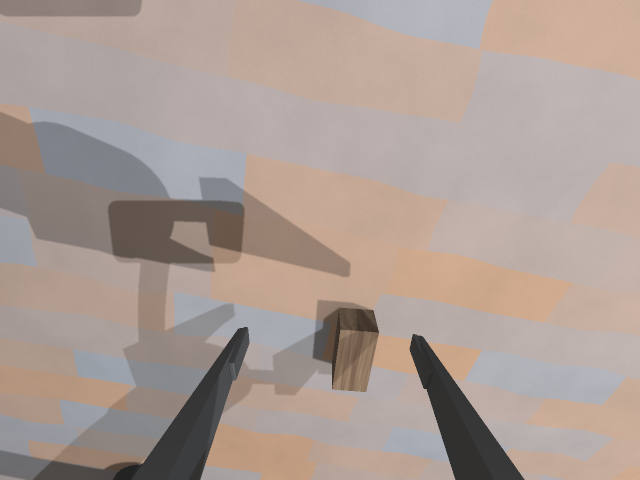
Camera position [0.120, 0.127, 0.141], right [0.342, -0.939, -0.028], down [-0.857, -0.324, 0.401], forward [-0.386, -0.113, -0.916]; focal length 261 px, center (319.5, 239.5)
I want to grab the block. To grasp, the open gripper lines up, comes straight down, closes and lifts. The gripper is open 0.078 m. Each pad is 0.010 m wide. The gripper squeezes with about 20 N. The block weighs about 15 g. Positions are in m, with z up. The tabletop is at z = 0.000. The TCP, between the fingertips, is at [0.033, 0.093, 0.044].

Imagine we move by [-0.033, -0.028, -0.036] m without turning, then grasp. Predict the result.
It's held firmly, and lifts cleanly.
